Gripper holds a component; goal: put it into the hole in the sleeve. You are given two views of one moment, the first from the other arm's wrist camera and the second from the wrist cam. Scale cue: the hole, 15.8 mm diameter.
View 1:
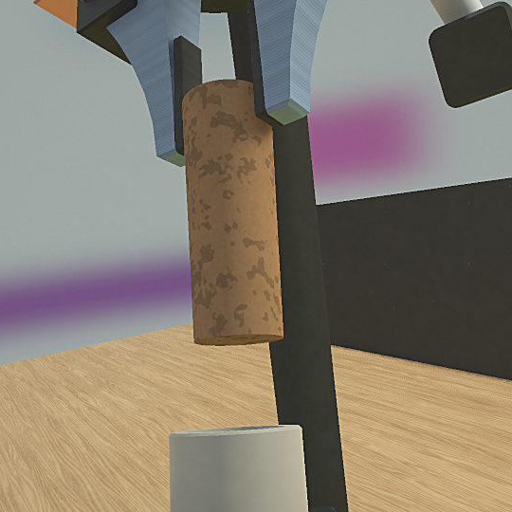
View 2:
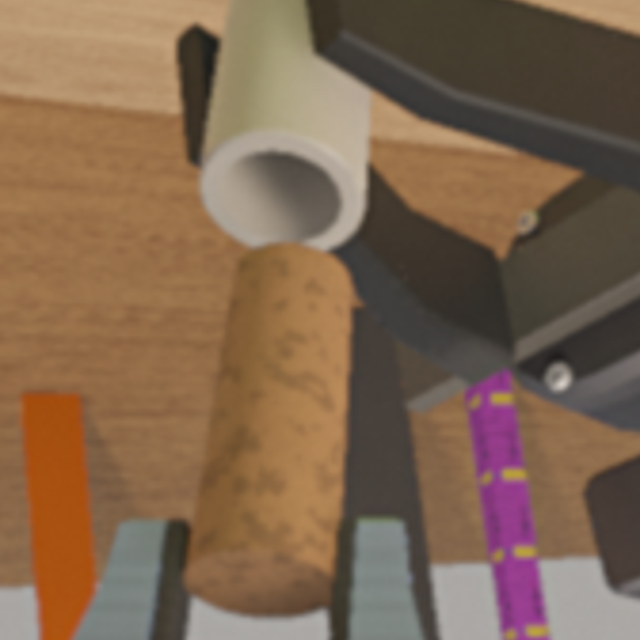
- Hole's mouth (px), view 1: [235, 428]
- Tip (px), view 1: [238, 340]
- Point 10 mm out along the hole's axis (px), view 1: [232, 365]
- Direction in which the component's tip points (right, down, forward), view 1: [0.06, 0.96, -0.27]
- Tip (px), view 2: [293, 283]
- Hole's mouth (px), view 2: [282, 198]
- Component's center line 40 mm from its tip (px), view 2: [264, 559]
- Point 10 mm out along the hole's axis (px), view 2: [275, 255]
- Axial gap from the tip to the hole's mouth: 13.9 mm
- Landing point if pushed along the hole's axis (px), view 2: [301, 204]
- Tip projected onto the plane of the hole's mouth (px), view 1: [243, 428]
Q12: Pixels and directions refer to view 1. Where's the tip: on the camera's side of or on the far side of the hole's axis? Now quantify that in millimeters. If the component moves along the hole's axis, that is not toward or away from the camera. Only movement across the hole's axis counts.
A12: Camera's side, 2.2 mm
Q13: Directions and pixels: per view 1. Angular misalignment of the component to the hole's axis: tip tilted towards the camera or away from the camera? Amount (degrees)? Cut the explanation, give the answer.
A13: 0°
